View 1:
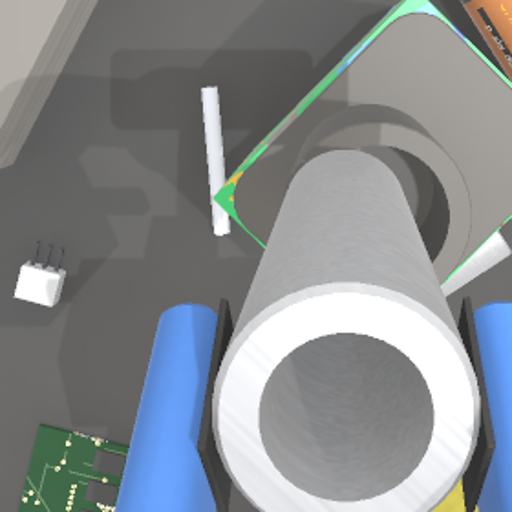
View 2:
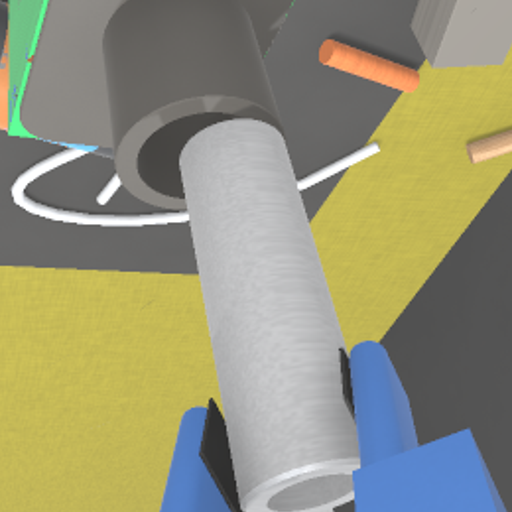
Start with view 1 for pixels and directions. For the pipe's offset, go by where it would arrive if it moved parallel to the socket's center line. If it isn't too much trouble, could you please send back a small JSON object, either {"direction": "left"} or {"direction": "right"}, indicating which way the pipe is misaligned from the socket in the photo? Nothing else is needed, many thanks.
{"direction": "left"}
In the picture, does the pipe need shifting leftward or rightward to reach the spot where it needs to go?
It needs shifting rightward.
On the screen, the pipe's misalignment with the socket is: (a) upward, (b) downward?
(a) upward
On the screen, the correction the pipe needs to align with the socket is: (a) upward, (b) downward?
(b) downward
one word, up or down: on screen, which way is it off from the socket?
up
